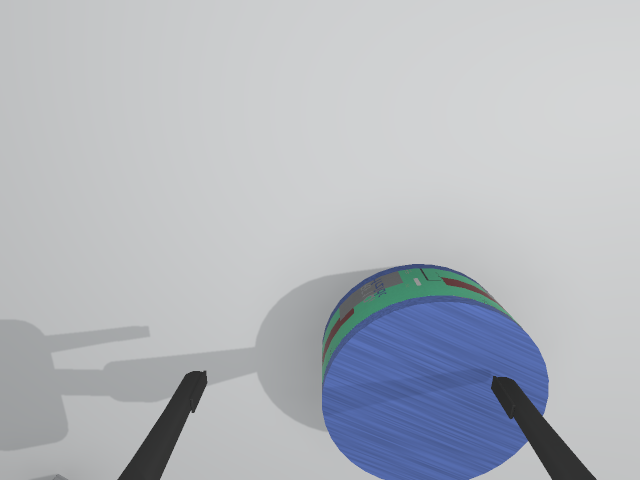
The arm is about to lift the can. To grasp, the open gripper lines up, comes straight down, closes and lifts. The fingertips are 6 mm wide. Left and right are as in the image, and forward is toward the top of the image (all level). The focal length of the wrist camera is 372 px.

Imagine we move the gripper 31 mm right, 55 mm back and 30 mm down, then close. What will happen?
It slips out as the fingers close.
